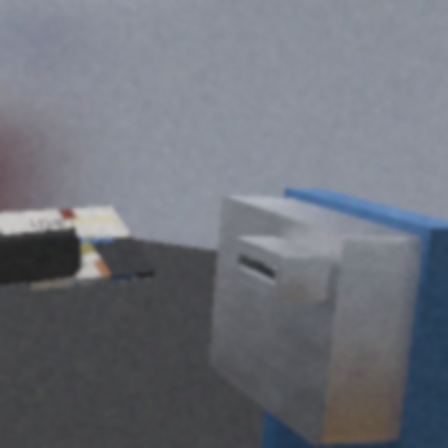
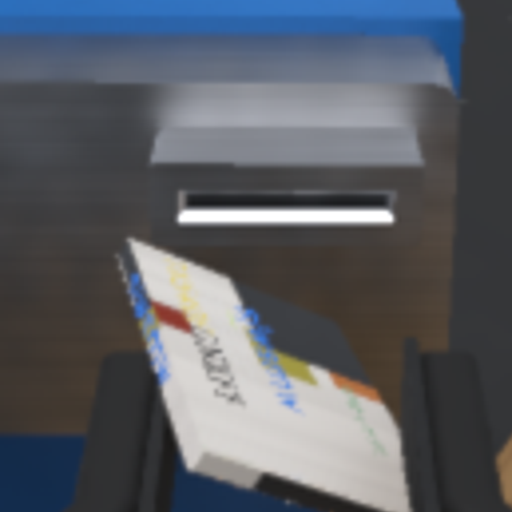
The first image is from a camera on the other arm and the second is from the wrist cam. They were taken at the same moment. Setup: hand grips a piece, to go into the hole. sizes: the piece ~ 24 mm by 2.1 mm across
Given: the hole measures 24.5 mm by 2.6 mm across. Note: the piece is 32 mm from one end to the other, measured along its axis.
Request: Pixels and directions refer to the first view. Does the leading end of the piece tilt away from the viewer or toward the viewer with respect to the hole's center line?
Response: away
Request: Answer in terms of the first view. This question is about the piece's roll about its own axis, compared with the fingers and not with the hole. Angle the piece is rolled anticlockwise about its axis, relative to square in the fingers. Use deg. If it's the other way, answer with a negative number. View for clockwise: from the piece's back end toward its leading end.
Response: -31.8
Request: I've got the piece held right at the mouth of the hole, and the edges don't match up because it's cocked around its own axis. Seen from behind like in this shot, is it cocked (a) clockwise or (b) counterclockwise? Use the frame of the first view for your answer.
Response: a
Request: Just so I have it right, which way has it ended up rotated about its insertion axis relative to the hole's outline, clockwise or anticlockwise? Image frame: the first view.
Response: Clockwise
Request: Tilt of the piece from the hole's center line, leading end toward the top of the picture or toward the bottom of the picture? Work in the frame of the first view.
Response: up
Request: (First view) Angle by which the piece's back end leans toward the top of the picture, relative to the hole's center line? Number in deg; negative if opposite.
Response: -5.3
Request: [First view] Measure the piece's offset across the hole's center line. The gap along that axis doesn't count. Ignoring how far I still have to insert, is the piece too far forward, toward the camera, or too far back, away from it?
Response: It's too far back.
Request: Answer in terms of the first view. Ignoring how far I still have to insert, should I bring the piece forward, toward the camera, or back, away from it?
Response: I should bring it forward.
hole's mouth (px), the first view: [255, 267]
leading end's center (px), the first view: [132, 241]
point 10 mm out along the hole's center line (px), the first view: [216, 266]
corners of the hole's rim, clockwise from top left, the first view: [238, 254], [274, 270], [273, 281], [237, 264]
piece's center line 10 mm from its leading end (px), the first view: [96, 244]
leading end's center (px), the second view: [230, 289]
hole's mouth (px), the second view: [286, 205]
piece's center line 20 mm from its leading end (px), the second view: [286, 410]
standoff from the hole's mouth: 29.9 mm
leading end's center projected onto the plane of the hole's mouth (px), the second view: [241, 168]
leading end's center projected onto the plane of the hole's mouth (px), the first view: [249, 244]
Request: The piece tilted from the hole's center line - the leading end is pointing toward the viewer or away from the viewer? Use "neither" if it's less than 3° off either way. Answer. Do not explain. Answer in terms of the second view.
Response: neither
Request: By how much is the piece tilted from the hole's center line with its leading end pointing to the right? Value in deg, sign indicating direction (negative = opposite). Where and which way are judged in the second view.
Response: -16.2
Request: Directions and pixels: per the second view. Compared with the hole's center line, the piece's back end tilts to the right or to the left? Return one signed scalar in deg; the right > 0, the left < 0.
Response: +16.2
